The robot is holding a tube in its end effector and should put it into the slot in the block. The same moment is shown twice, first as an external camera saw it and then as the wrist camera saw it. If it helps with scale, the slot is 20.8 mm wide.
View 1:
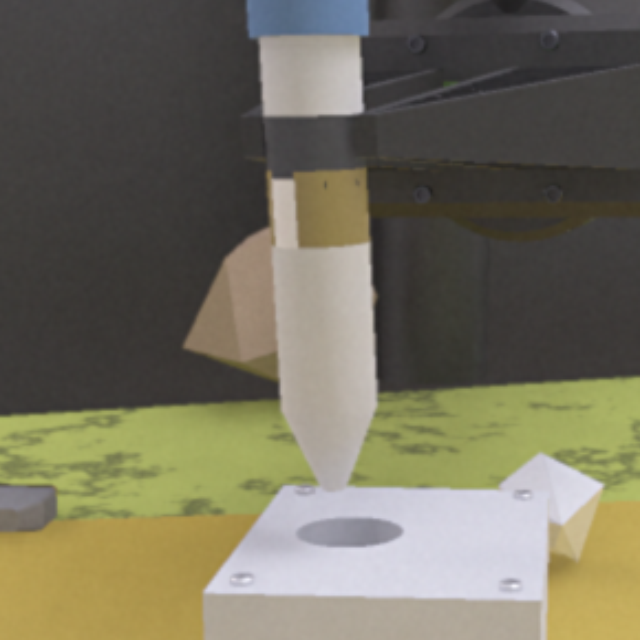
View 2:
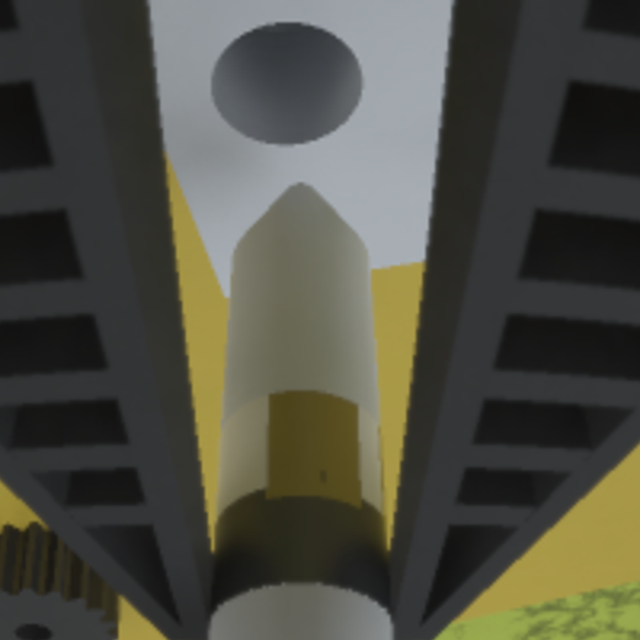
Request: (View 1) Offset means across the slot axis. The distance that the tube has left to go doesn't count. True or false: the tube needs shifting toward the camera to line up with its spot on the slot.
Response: False
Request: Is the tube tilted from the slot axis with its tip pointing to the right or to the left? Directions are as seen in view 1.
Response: Right
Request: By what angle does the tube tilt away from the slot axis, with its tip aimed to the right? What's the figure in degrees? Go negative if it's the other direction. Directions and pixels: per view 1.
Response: +3
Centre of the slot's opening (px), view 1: (350, 531)
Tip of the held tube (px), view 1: (333, 488)
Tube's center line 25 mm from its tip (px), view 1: (326, 356)
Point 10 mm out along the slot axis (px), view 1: (350, 482)
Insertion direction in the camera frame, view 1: [-0.03, 0.99, 0.17]
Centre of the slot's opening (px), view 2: (287, 85)
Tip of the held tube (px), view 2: (300, 195)
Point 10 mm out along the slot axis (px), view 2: (289, 119)
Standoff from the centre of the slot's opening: 11.8 mm
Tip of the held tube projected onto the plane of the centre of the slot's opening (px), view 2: (297, 151)
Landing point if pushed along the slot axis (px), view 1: (334, 549)
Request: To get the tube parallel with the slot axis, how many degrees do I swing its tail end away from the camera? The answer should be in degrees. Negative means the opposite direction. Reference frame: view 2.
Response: -1
